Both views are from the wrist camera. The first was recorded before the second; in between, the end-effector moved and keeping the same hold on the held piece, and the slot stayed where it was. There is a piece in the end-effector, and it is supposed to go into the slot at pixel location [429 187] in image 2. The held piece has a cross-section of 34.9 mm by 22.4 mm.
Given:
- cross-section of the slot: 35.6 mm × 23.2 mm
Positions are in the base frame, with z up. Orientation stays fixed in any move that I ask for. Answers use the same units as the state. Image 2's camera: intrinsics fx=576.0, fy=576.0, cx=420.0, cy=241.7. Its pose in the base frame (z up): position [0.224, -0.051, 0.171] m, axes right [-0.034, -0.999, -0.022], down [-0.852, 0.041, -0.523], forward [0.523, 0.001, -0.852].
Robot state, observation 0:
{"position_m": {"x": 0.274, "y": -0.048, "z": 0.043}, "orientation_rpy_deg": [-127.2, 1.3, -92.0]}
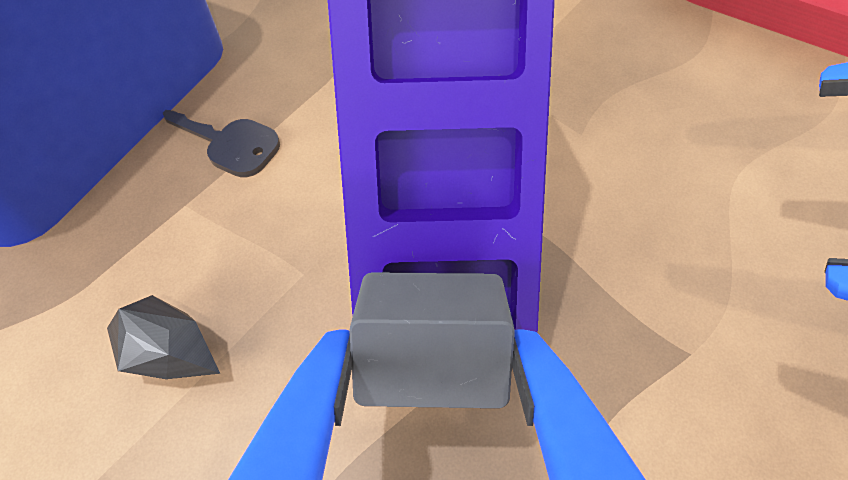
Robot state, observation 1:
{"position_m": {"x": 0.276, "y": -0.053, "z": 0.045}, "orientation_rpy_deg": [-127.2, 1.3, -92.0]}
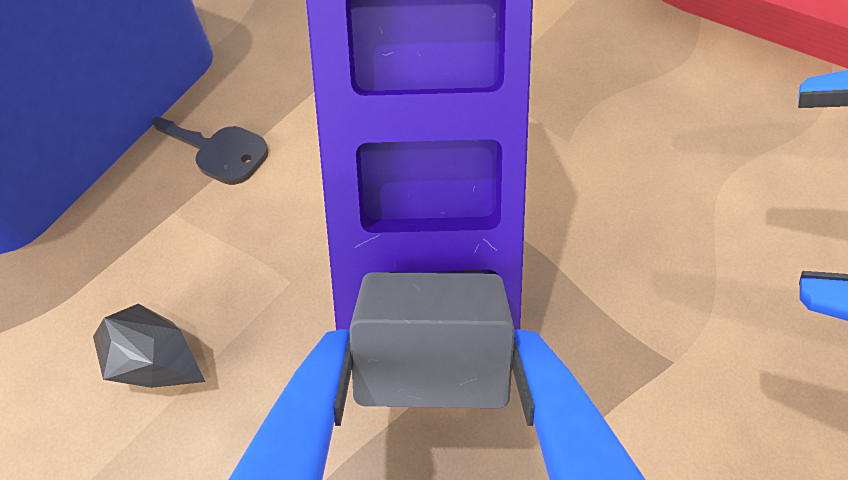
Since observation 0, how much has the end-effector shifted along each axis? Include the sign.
{"x": 0.002, "y": -0.005, "z": 0.002}
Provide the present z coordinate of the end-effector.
0.045 m
